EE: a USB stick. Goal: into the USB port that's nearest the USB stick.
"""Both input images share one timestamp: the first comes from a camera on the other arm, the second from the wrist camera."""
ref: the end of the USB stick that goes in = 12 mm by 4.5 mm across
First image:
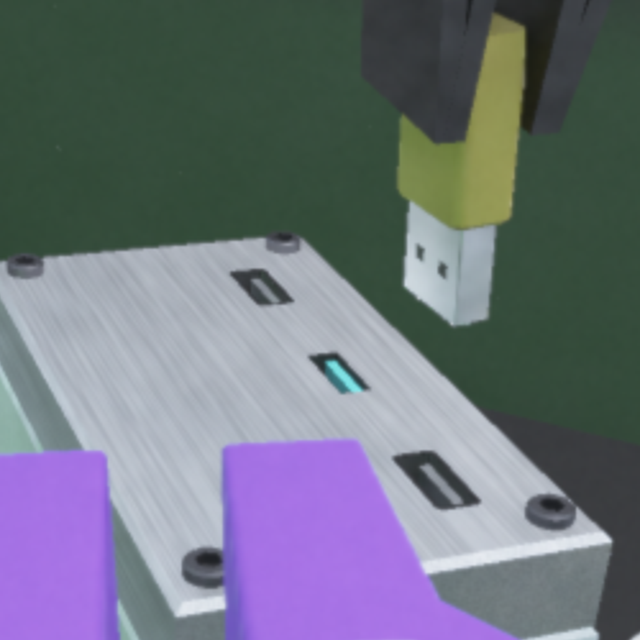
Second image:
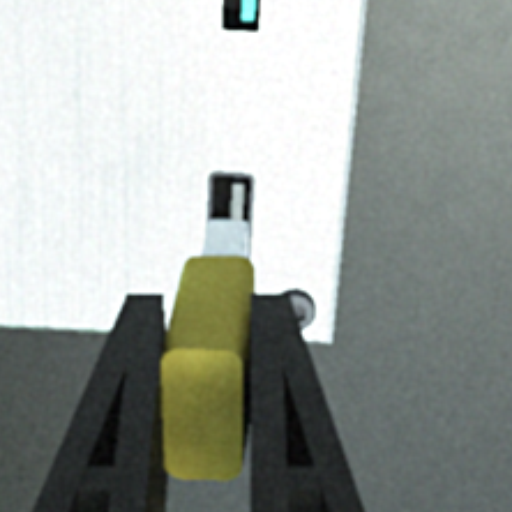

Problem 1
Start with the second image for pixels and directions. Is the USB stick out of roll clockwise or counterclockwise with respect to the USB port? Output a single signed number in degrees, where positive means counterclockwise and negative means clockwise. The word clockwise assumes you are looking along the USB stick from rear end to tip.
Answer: 3

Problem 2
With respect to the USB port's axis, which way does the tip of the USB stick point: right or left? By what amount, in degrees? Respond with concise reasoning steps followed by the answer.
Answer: Tip at (227, 269)
30 mm back along its center line: (205, 401)
If it were straight, that would be at (224, 401)
The difference has a component of 19.0 px left
At about 10.76 px/mm, that's 19.0 / 10.76 = 1.8 mm
Its rear end leans asin(1.8 / 30) = 3° that way, so its tip points right
Answer: right, 3 deg

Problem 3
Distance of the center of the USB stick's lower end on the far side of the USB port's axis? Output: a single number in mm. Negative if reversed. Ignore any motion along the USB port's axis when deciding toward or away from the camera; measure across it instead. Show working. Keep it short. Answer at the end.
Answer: The second image: tip at (227, 269), USB port at (229, 221)
The first image: tip at (444, 303), USB port at (435, 479)
Let g be the gap along the axis, d the offset away from the second image's camera, and s the offset to the right in the second image
s ≈ 0.0 mm
In the second image it looks 5.4 mm out along the axis: 0.37 g + 0.93 d = 5.4
In the first image it looks 20.6 mm out along the axis: 0.87 g - 0.42 d + 0.26 s = 20.6
Solving: g = 22.2 mm, d = -3.0 mm
Answer: -3.0
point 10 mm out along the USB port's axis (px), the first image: (445, 407)
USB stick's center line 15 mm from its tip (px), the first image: (454, 180)
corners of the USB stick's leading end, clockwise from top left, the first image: (403, 286), (436, 280), (488, 320), (454, 327)
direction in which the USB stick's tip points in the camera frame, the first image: [0.01, 0.84, 0.55]
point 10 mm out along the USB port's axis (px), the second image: (228, 252)
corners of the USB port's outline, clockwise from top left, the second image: (212, 174), (251, 176), (246, 267), (208, 265)
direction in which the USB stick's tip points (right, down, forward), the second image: [0.06, -0.50, 0.87]
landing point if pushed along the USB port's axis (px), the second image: (229, 198)
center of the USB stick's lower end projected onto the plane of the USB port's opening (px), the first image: (423, 467)
